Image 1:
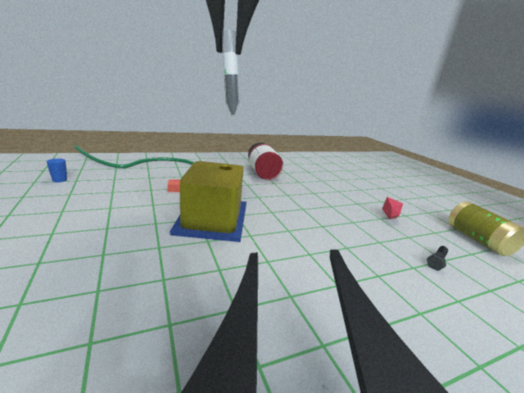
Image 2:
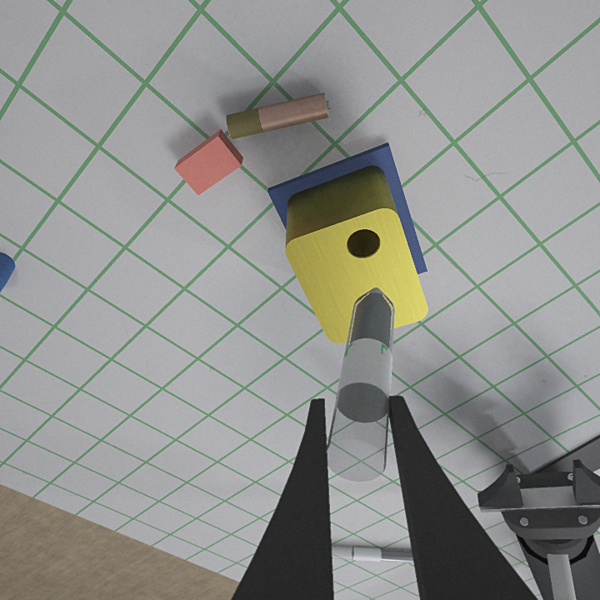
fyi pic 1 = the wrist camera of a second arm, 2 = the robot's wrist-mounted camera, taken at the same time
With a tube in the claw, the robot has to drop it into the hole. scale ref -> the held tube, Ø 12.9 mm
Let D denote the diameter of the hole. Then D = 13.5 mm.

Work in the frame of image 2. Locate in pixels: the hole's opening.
[363, 244]

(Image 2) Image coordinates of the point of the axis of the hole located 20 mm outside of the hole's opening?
[368, 271]

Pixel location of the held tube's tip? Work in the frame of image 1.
[233, 115]

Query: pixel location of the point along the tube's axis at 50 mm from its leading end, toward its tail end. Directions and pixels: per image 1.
[230, 57]

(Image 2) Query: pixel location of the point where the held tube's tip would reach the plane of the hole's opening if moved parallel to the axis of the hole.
[362, 220]

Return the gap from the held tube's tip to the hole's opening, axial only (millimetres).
49 mm

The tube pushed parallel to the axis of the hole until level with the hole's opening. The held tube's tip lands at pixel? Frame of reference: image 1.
[230, 164]

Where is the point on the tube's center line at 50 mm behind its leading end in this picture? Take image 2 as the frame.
[363, 394]

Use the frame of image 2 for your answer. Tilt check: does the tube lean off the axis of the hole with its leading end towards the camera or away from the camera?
away

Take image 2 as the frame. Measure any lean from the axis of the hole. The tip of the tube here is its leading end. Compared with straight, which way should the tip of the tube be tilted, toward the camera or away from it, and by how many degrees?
Toward the camera, 8°

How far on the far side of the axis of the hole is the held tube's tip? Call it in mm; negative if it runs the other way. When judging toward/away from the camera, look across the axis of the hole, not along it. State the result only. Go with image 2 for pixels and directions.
-11

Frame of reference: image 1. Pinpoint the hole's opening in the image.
[225, 167]

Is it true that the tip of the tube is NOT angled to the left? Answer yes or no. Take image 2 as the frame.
yes

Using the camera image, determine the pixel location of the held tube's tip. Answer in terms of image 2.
[376, 291]

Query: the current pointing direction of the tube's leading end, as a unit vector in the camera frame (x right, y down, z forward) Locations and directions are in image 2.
[0.19, -0.52, 0.83]

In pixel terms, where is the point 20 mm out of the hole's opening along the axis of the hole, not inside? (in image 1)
[226, 147]
